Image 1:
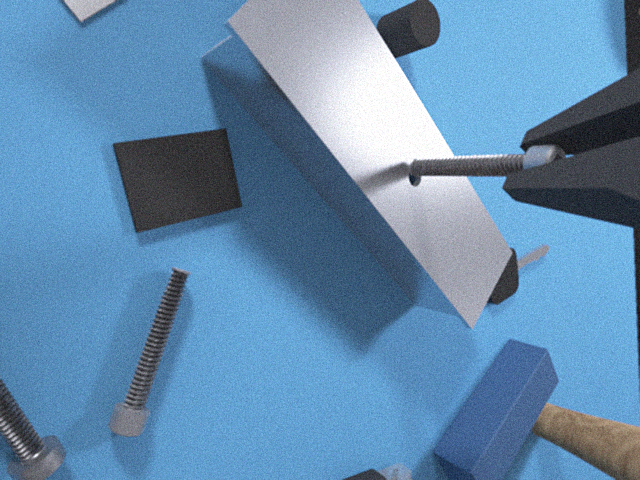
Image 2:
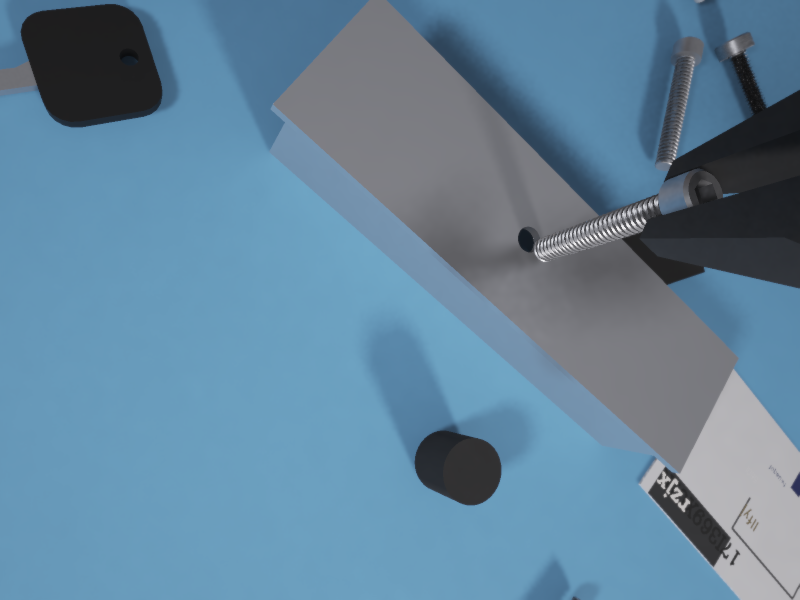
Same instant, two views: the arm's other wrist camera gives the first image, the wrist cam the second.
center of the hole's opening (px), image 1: (415, 177)
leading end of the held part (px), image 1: (415, 167)
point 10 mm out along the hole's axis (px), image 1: (440, 175)
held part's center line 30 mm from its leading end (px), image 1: (499, 165)
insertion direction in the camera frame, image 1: [-0.59, -0.08, 0.80]
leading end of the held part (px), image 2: (543, 250)
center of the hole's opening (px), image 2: (529, 239)
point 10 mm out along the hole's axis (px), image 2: (554, 231)
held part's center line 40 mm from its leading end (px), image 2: (681, 202)
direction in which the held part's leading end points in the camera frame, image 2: [-0.38, 0.12, 0.92]
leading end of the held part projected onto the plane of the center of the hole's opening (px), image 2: (538, 251)
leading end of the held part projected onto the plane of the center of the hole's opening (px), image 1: (410, 167)
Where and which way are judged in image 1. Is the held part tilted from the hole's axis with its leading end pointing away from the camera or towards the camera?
away
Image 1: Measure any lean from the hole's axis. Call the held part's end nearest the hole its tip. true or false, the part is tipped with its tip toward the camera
false
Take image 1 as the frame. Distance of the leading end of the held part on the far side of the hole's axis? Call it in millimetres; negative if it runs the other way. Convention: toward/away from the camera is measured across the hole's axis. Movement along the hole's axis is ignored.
-2.1
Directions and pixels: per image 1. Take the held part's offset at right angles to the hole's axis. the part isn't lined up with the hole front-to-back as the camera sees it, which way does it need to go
back, away from the camera
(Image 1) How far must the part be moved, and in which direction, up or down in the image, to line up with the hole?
3.1 mm down
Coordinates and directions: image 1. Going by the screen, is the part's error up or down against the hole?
The error is up on the screen.
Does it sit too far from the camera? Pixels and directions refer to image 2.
Yes.
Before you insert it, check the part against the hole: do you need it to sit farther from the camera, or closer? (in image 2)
Closer
